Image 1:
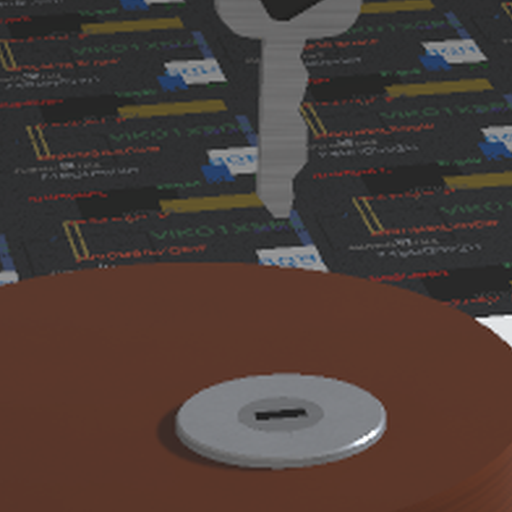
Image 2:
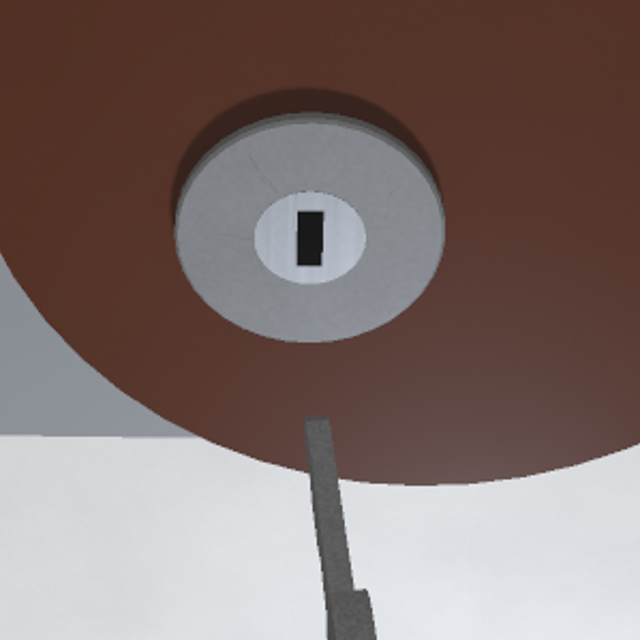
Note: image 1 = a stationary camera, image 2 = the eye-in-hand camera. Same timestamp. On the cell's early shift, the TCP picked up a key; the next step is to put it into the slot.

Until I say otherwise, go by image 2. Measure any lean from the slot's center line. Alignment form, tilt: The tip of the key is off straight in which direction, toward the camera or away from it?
The tip is off straight by 4.6° toward the camera.
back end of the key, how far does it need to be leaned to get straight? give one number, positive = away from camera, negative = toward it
-4.6°
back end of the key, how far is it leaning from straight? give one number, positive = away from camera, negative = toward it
+4.6°
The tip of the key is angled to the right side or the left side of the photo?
It is angled to the left side.
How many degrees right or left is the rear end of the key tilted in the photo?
5.2° right.
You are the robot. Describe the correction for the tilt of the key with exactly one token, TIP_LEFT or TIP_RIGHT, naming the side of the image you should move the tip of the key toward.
TIP_RIGHT
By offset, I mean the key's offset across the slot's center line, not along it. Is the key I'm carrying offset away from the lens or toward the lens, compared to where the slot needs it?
It's offset away from the lens.
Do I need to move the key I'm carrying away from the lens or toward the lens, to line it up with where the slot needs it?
I need to move it toward the lens.
